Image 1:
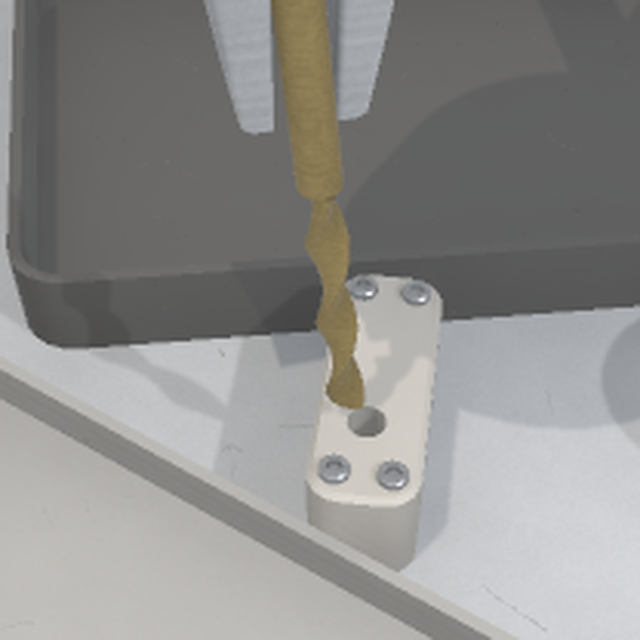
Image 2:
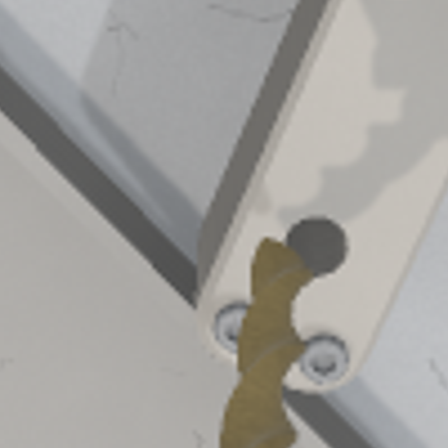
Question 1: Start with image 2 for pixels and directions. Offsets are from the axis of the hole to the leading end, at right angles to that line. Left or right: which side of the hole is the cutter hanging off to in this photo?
left

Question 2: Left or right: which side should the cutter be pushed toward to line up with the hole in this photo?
right

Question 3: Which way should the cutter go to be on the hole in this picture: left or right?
right

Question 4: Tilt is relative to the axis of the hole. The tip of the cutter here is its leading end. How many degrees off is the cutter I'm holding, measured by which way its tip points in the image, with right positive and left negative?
5°

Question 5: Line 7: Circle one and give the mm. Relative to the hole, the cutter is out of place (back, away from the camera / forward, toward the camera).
Forward, toward the camera, 1.3 mm

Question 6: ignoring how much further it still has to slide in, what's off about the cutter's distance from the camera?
it's too close

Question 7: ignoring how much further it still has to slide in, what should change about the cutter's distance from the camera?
make it farther
